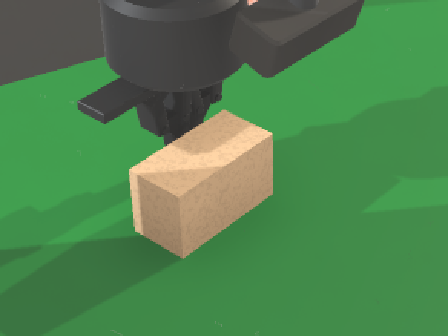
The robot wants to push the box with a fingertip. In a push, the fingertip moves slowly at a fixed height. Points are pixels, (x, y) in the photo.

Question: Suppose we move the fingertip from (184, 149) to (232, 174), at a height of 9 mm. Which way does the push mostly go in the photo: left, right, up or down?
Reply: right

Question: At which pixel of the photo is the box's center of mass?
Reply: (203, 182)

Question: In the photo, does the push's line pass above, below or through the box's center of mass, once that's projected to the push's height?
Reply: Above it

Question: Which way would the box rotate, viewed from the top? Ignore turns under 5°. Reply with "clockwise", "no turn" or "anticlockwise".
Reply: clockwise
